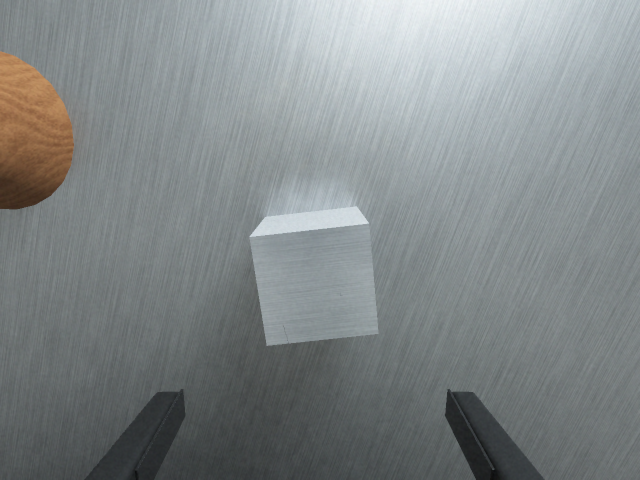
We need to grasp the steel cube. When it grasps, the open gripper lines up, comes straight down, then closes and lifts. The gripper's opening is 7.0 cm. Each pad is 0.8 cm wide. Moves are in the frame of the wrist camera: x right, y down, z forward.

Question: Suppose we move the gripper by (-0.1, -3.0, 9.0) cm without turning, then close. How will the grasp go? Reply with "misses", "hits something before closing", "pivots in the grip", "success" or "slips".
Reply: success

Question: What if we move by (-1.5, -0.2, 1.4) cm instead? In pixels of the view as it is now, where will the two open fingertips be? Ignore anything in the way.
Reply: (153, 376) and (382, 376)

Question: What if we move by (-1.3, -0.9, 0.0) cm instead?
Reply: (134, 367) and (396, 367)
